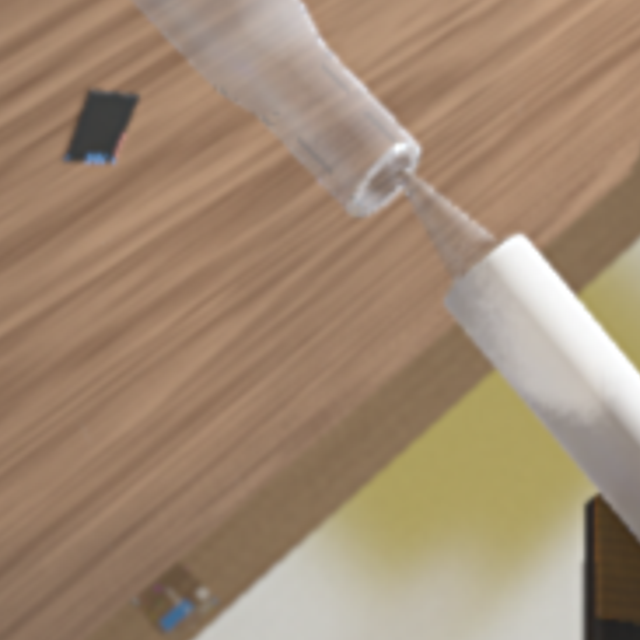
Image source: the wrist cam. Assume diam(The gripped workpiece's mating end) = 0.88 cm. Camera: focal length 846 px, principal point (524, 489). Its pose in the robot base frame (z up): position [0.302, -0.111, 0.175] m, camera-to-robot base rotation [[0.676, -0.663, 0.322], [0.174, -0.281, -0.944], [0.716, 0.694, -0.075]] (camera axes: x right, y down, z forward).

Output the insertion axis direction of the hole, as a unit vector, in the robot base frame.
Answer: [0.02, 0.08, -1.00]
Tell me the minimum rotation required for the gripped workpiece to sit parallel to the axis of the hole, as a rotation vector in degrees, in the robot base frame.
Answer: [-3, 3, 0]
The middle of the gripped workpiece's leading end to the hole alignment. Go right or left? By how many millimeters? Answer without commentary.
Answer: left, 2 mm
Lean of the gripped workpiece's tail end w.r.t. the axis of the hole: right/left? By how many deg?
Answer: left, 4 degrees
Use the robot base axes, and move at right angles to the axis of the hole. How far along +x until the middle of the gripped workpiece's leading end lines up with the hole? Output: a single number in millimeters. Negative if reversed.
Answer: -3
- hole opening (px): (386, 182)
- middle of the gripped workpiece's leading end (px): (401, 171)
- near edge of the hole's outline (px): (376, 172)
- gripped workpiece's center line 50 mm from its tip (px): (630, 448)
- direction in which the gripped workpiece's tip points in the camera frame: [-0.64, -0.77, -0.03]
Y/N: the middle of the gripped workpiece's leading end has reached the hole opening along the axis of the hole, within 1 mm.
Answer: yes
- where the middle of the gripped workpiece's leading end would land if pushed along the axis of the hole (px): (400, 170)
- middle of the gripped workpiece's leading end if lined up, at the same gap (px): (387, 183)
